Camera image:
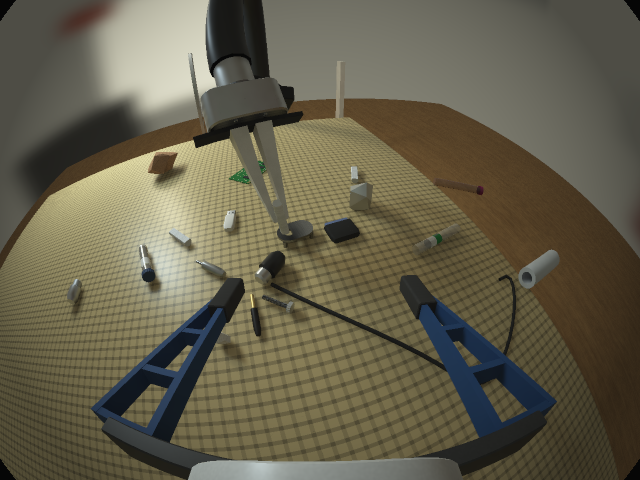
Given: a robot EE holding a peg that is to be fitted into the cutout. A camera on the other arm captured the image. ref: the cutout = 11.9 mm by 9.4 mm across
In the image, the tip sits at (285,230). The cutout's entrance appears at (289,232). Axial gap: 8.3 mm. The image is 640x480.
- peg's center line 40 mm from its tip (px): (278,206)
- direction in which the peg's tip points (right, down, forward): [0.08, 0.62, 0.78]
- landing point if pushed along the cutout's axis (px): (286,235)
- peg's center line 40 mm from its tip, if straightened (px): (281,203)
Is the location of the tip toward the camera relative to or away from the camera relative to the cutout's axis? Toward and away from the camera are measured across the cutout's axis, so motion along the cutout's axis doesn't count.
toward
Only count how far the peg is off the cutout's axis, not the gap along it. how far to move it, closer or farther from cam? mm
farther, 6 mm
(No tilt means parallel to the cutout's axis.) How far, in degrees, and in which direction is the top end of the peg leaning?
6° to the left
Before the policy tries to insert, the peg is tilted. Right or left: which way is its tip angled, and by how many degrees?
Right, 6 degrees
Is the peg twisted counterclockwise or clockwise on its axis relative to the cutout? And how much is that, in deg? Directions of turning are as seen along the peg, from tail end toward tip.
Hard to tell from this view: probably between 26° clockwise and 11° counterclockwise. I'd look again from closer, or from another side.
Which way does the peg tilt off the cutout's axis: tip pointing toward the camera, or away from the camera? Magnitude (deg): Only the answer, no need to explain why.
away, 6°
